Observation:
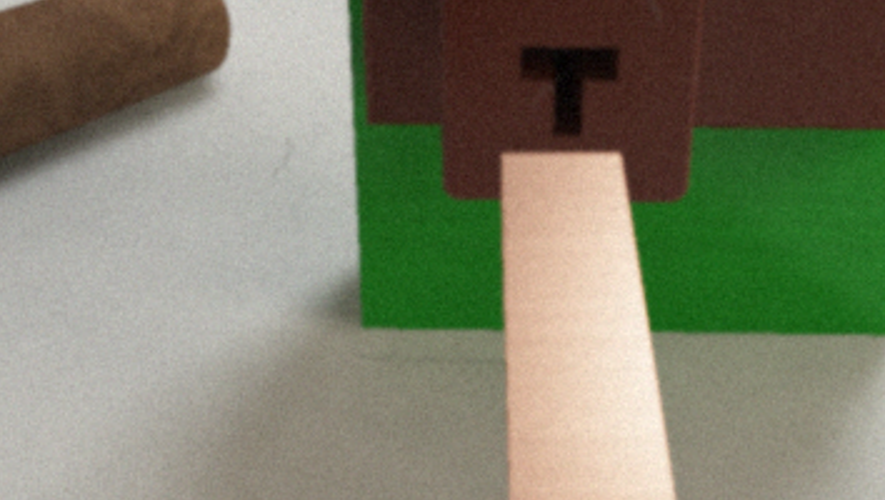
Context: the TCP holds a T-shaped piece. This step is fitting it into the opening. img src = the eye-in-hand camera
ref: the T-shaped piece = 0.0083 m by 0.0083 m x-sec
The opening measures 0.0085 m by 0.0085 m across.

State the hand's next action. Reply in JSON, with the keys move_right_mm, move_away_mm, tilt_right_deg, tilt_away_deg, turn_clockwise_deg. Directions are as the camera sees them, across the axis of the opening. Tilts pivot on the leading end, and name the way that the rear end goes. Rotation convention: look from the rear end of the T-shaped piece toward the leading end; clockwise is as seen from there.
{"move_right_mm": 1.7, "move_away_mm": 0.5, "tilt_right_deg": 0, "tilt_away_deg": -12, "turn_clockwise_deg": 0}
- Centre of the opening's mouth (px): [568, 92]
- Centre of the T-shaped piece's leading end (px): [558, 194]
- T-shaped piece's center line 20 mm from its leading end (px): [577, 426]
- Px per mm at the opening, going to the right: 11.5
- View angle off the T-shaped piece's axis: 42°
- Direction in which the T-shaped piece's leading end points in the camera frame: [0.00, -0.57, 0.82]
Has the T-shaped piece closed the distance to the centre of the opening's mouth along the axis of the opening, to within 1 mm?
No
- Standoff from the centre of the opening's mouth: 18.2 mm
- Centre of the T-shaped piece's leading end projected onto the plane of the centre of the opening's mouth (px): [548, 89]
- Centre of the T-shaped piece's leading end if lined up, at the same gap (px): [582, 197]
